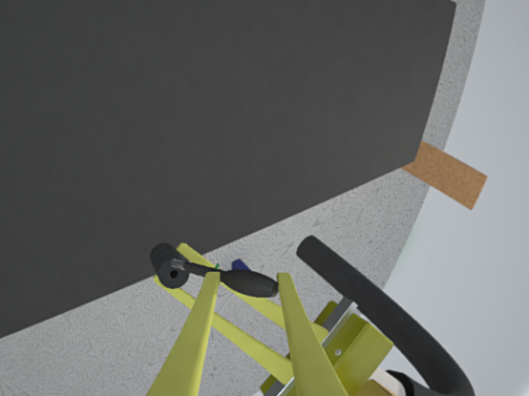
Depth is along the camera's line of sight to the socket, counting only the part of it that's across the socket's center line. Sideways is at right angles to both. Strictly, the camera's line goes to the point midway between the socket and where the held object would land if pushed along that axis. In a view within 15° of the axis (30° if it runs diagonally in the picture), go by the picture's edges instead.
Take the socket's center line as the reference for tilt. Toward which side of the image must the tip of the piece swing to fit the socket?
Right
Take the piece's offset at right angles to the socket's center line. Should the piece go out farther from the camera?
Yes
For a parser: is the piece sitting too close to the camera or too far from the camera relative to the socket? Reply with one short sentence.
It is too close to the camera.
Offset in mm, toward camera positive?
5.8 mm
